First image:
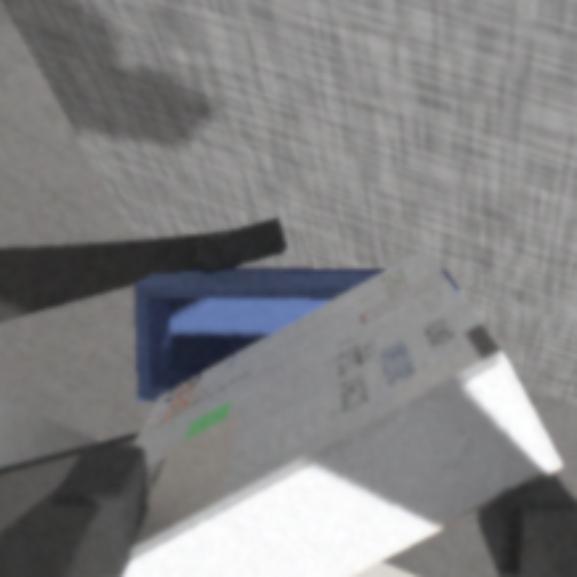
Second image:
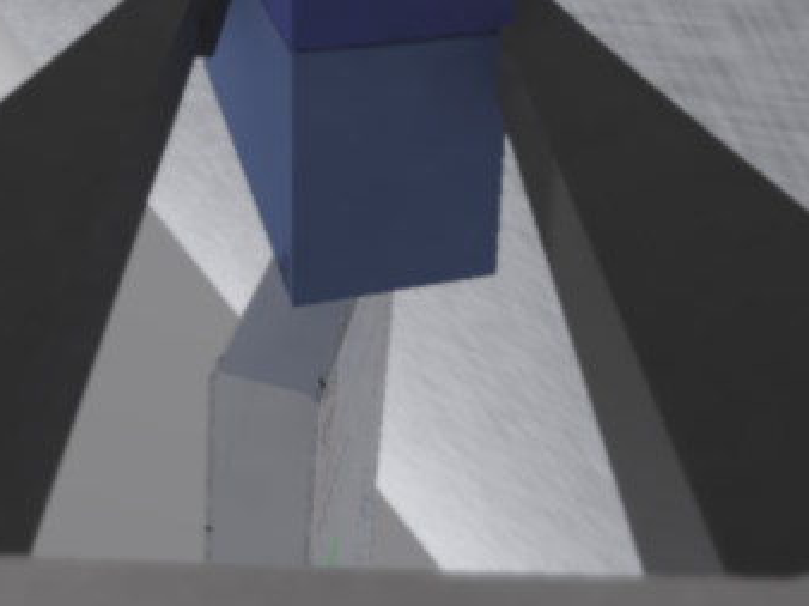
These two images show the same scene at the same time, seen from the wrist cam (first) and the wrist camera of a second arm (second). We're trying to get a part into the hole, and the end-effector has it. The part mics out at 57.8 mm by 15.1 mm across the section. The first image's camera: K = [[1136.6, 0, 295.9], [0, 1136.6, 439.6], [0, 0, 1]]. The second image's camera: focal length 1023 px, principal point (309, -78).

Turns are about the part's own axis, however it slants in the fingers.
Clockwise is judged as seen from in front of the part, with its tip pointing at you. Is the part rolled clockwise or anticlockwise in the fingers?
Clockwise
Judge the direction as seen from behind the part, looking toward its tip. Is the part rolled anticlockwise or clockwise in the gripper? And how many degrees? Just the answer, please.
Anticlockwise, 30 degrees
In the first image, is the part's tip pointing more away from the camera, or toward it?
Away
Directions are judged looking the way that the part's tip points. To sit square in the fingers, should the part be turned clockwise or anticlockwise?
Clockwise
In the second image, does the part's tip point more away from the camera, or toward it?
Toward
